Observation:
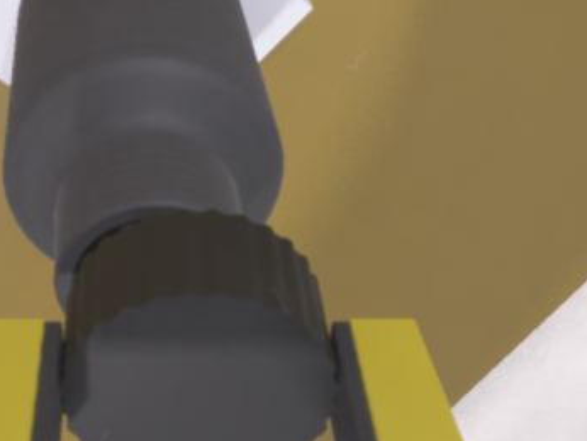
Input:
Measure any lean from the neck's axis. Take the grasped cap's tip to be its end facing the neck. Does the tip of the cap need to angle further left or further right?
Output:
Further left
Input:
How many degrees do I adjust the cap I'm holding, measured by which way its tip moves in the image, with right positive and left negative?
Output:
-3°
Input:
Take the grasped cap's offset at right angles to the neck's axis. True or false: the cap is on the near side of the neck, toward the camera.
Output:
True
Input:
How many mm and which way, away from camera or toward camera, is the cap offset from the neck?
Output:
1.5 mm toward the camera.
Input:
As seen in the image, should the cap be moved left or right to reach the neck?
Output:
Left
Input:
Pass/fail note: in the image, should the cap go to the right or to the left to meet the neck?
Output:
To the left
